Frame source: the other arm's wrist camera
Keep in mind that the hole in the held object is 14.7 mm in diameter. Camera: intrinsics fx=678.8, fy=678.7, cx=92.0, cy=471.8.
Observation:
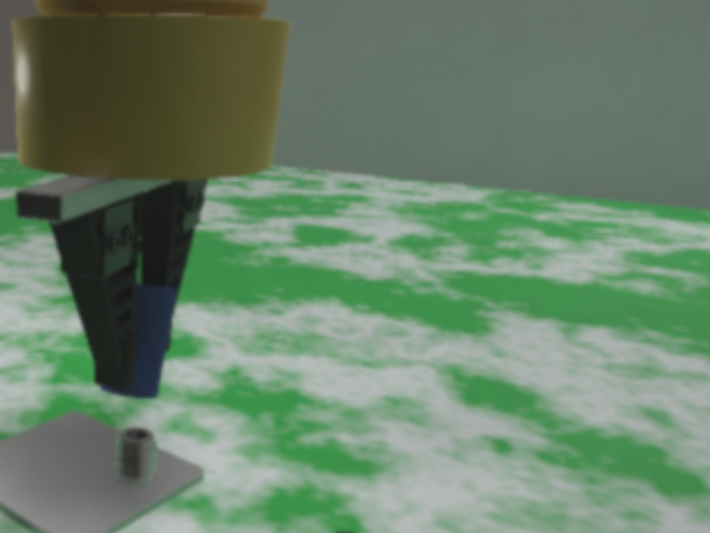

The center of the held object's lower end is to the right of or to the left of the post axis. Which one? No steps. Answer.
Left

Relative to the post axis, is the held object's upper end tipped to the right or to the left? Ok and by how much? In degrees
Right, 7°

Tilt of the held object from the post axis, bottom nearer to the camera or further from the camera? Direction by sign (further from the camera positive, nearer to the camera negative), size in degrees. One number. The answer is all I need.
-15

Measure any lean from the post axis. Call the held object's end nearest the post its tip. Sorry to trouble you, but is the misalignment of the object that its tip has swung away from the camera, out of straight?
No
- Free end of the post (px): [137, 434]
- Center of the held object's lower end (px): [128, 392]
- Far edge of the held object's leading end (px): [127, 387]
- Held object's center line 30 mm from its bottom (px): [143, 298]
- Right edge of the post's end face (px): [153, 435]
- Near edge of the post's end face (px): [136, 442]
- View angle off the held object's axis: 80°
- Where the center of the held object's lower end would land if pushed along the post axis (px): [126, 432]
